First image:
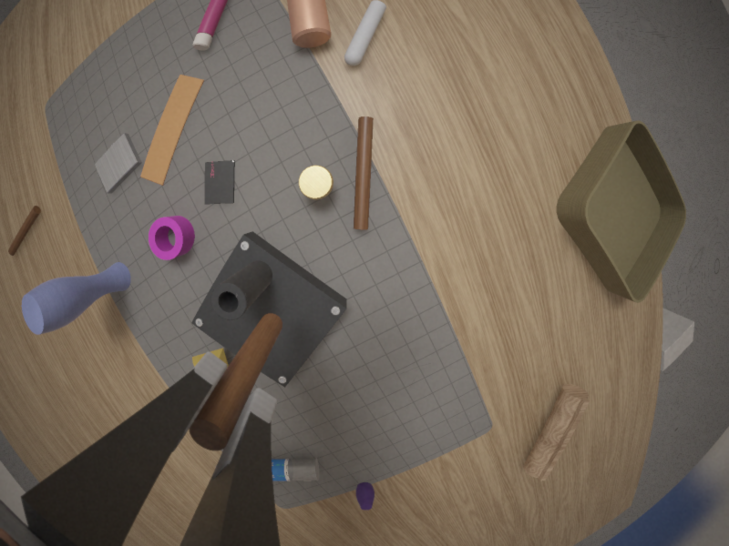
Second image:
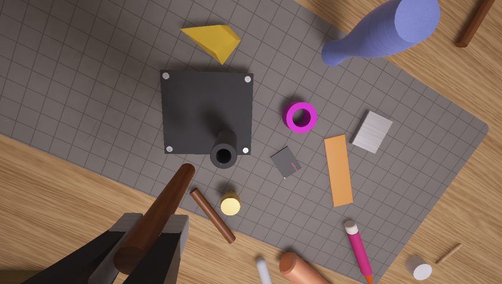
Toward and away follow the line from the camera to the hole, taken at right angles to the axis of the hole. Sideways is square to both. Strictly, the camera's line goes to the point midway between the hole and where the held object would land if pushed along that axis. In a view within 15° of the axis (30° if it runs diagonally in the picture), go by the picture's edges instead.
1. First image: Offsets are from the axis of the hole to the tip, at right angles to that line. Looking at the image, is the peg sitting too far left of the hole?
No

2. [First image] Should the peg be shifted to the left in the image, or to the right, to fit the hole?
It should be shifted to the left.

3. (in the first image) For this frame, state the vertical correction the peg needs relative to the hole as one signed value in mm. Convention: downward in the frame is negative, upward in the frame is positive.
+8 mm

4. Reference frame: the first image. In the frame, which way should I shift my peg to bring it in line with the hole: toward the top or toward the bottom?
top
